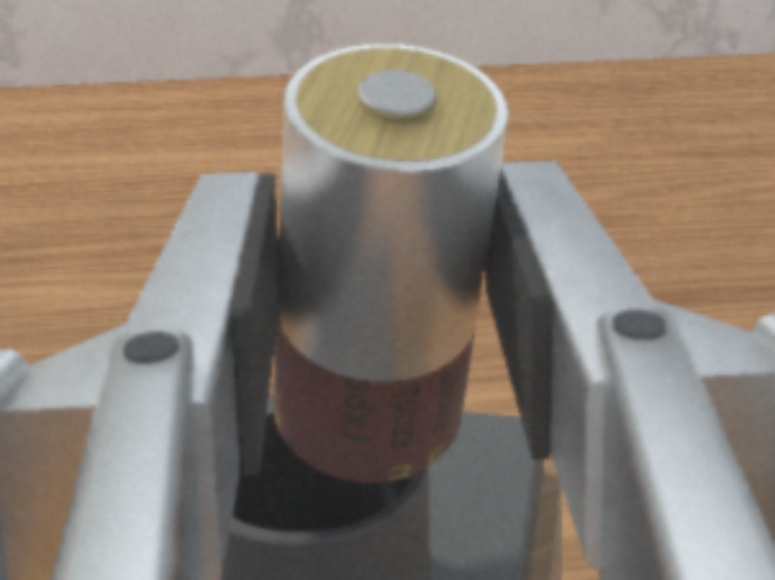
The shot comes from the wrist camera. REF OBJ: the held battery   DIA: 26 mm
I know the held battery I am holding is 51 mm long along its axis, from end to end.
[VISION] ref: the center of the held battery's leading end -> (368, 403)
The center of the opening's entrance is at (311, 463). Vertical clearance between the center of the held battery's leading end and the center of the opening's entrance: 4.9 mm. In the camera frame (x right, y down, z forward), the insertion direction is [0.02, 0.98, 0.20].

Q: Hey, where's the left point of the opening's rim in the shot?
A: (205, 470)
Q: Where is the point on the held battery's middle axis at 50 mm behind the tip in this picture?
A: (396, 99)
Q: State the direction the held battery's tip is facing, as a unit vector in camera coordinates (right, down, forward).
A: [-0.09, 0.87, 0.48]
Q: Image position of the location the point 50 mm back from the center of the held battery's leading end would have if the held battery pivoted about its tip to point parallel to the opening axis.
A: (357, 49)
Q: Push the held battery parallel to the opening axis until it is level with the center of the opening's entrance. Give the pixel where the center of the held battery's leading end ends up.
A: (369, 435)
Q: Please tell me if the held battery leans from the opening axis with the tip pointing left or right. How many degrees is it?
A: Left, 5°
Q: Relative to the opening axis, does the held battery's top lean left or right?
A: Right
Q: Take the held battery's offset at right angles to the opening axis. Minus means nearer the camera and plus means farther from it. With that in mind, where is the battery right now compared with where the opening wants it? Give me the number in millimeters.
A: +5 mm
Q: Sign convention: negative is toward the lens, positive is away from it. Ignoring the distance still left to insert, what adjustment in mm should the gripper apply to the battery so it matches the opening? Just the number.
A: -5
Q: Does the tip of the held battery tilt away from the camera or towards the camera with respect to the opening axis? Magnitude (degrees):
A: Away, 17°
